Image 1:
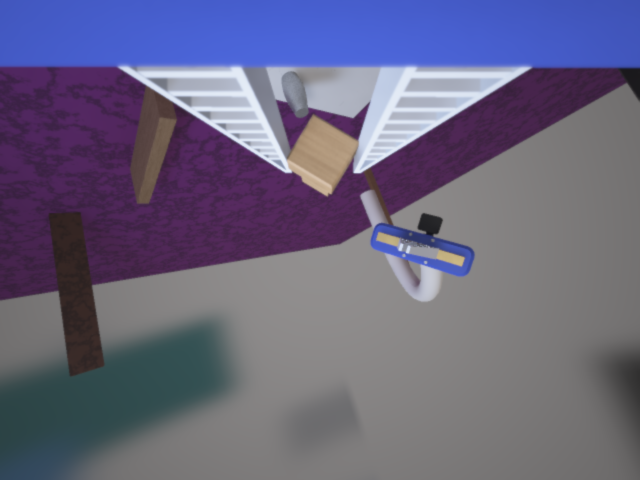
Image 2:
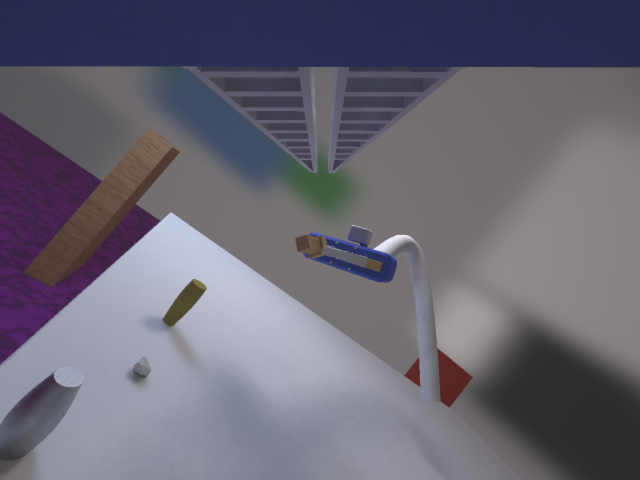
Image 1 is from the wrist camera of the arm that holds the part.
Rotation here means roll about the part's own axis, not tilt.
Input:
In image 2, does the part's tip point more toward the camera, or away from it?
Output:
toward
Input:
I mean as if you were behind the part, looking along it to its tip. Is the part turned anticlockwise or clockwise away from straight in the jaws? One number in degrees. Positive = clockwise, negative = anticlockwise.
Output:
31
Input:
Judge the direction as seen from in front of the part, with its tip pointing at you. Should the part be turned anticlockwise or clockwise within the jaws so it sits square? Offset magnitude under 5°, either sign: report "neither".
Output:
clockwise
